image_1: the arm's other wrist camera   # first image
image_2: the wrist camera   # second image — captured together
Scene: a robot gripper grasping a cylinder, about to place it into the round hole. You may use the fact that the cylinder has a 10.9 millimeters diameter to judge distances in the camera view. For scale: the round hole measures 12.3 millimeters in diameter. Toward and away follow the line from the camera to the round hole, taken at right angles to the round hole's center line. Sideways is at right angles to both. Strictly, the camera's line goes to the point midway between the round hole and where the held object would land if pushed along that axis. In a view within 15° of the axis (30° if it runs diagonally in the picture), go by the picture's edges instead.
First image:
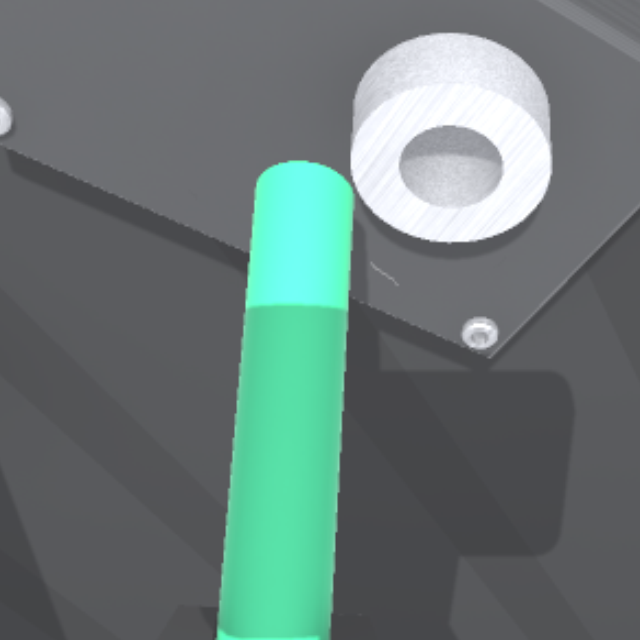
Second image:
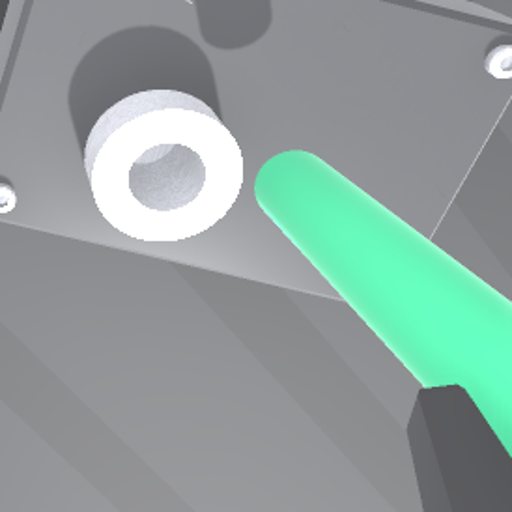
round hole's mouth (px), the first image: (451, 168)
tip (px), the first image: (305, 194)
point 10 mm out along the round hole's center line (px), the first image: (450, 230)
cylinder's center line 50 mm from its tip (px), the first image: (275, 608)
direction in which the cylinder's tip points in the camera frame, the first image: [0.00, -0.93, 0.37]
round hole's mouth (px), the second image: (166, 177)
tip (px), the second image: (292, 185)
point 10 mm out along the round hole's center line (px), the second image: (182, 208)
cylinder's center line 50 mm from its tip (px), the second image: (509, 383)
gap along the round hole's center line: 7.4 mm
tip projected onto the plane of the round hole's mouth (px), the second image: (274, 163)
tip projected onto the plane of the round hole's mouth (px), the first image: (309, 148)
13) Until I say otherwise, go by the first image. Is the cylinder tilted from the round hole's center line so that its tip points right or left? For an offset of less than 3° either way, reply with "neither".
neither
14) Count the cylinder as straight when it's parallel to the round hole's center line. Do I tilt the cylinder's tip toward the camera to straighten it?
No.
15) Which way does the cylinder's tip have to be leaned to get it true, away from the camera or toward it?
Away
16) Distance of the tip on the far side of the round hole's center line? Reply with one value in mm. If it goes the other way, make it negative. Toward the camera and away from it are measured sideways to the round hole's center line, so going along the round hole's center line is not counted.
-1.1
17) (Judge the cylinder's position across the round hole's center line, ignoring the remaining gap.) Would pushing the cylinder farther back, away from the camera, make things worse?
No
